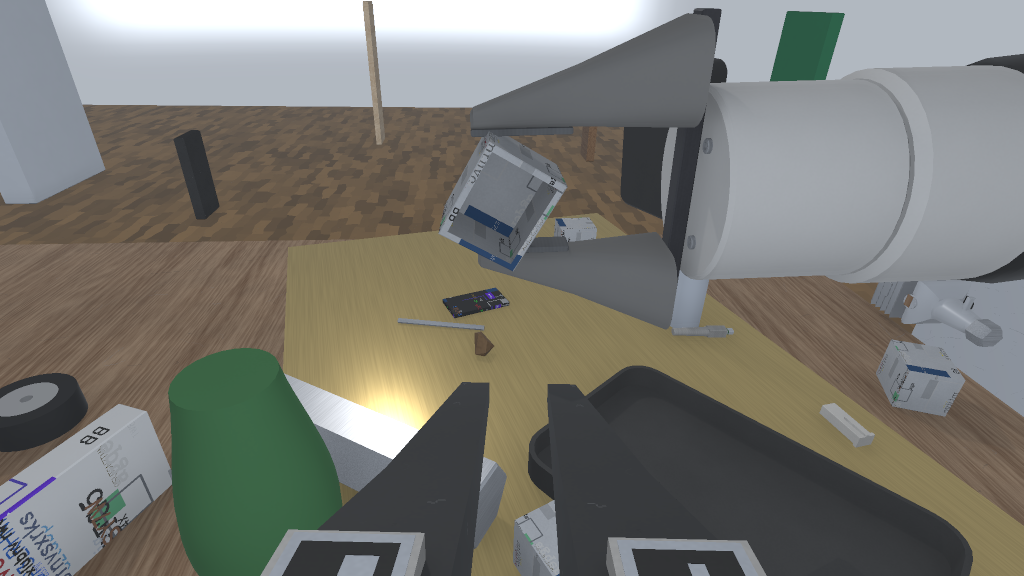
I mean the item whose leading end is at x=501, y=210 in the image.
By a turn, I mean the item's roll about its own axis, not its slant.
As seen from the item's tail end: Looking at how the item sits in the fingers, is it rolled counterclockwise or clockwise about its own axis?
Counterclockwise
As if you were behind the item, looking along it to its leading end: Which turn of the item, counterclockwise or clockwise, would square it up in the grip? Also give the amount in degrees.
31 degrees clockwise
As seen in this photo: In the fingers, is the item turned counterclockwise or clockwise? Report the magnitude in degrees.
31 degrees clockwise
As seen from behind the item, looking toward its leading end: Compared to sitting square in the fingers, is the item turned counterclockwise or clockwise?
Counterclockwise
